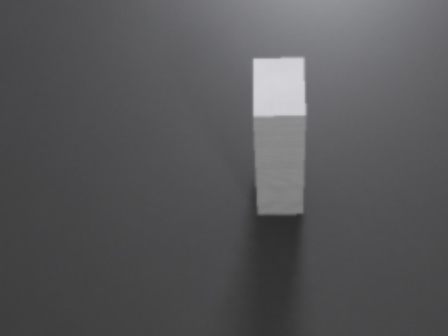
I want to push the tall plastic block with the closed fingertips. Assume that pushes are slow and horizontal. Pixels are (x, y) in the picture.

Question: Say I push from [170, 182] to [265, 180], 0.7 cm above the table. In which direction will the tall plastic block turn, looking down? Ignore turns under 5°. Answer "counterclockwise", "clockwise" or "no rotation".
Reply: no rotation

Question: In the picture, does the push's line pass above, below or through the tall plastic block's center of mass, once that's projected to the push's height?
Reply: Through it
